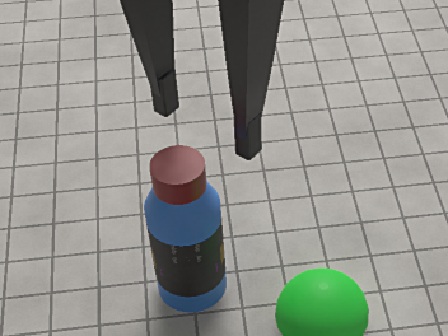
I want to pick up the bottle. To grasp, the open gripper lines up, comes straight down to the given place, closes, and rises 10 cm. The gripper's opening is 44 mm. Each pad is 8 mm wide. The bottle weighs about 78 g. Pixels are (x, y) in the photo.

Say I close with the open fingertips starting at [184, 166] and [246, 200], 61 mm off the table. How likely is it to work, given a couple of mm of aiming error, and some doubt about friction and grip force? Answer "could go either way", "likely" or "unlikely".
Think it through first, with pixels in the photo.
Way in: clear.
Between the pads: nothing. They close 4 mm to the side of it.
Answer: unlikely
